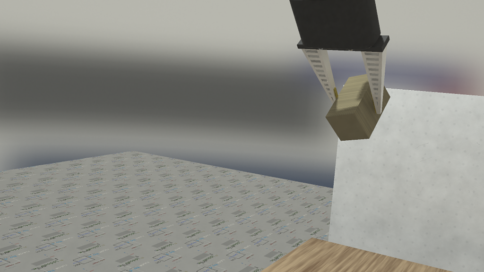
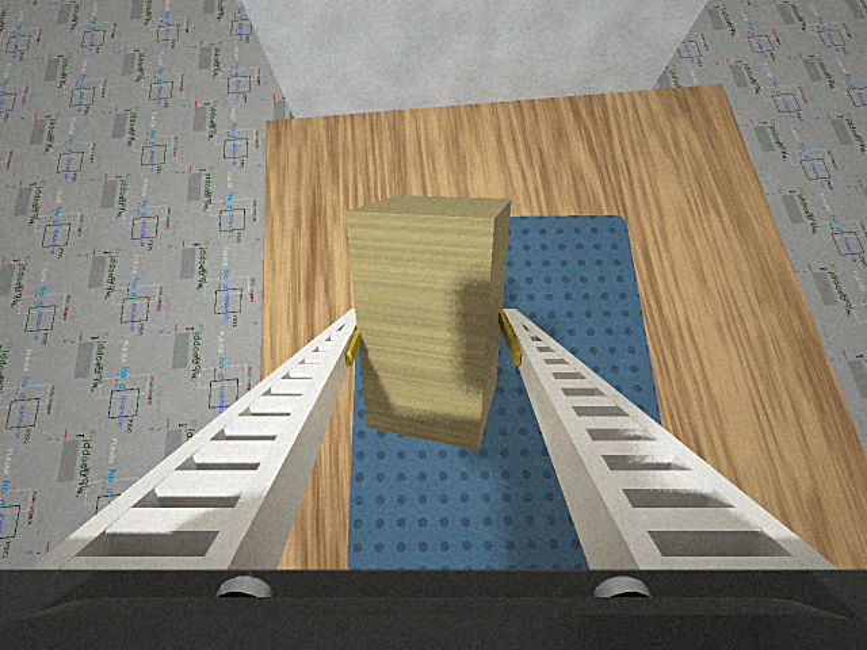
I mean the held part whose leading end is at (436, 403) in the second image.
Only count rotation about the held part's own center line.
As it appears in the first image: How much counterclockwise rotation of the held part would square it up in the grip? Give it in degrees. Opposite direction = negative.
-17
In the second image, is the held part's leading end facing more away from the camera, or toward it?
Away
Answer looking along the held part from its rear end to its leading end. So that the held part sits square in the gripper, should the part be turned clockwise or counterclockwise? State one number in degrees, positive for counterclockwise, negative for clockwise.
17
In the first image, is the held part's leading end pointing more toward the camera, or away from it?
Toward
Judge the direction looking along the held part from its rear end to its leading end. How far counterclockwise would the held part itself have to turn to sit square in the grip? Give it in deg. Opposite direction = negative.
17
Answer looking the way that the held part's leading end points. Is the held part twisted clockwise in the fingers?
Yes
